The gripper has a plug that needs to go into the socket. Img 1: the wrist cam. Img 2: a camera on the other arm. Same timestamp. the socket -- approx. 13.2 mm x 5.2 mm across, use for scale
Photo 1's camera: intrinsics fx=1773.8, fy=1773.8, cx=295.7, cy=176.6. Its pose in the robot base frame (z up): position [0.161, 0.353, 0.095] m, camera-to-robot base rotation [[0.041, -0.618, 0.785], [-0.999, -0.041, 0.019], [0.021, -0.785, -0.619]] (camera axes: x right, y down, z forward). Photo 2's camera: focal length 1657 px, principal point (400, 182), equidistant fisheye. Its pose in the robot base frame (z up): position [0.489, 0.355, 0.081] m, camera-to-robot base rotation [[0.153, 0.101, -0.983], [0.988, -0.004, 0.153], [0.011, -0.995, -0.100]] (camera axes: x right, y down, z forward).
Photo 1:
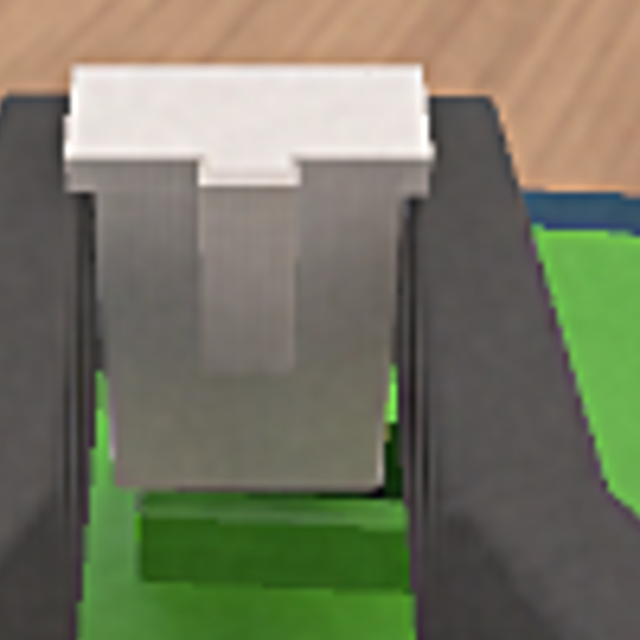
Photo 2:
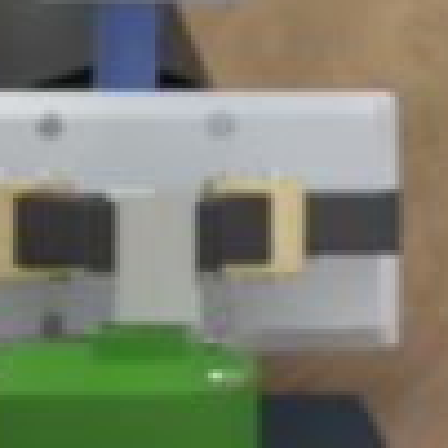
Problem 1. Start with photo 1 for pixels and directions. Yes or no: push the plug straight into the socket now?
No. Tilt the plug's tail end 5° away from the viewer, pivoting on its tip. Twist it 3° clockwise, as seen from its tail end. Shift the plug 2.7 mm to the right. Then slide it straight in.
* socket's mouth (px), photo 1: (301, 456)
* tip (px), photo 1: (247, 450)
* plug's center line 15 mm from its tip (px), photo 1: (248, 235)
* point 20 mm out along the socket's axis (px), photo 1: (312, 131)
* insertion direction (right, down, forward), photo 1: [-0.02, 0.79, 0.62]
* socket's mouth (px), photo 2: (140, 325)
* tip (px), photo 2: (156, 323)
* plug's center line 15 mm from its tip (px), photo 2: (155, 232)
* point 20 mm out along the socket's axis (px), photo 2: (138, 205)
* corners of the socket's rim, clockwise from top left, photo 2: (100, 323), (179, 322), (180, 328), (99, 329)
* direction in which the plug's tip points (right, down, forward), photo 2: [0.01, 1.00, 0.02]
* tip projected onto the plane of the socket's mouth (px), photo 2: (156, 325)
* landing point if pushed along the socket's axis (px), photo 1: (247, 455)
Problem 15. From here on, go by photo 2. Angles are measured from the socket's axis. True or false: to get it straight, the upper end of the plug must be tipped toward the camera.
True
